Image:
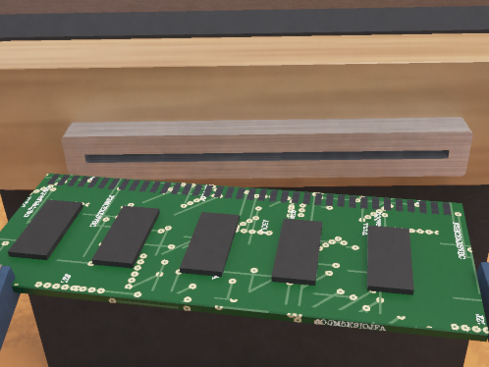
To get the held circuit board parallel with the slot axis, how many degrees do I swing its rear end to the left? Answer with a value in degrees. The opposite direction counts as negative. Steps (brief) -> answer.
Leading end at [244, 190]
30 mm back along its center line: [208, 306]
If it were straight, that would be at [239, 302]
The difference has a component of 31.4 px to the left
At about 7.0 px/mm, that's 31.4 / 7.0 = 4.5 mm
Its rear end leans asin(4.5 / 30) = 9° that way, so its leading end points to the right
Final answer: -9

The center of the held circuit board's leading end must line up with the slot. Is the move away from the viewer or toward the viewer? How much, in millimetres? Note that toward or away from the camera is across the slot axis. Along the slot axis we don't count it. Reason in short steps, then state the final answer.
Leading end at [244, 190], slot at [265, 156]
Gap along the axis ≈ 18.5 mm
Pushed straight in, it lands at [247, 143]
Its miss has a component of 12.7 px toward the viewer
Scale that way ≈ 4.17 px/mm
Offset = 12.7 / 4.17 = 3.0 mm
Final answer: 3.0 mm away

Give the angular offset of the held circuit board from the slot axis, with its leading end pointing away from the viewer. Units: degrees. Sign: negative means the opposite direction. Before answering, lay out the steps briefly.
Leading end at [244, 190]
30 mm back along its center line: [208, 306]
If it were straight, that would be at [239, 302]
The difference has a component of 6.3 px away from the viewer
At about 5.25 px/mm, that's 6.3 / 5.25 = 1.2 mm
Its rear end leans asin(1.2 / 30) = 2° that way, so its leading end points toward the viewer
Final answer: -2

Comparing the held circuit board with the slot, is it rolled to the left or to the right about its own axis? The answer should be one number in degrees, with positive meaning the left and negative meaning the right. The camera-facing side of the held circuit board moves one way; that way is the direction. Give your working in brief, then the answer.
Across its leading end, its midline runs from [57, 176] to [451, 205]
Matched to the slot, that would run from [57, 176] to [451, 205]
So it's rolled about 0°
Final answer: 0

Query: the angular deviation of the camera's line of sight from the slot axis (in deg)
29

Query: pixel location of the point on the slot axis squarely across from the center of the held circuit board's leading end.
[266, 204]
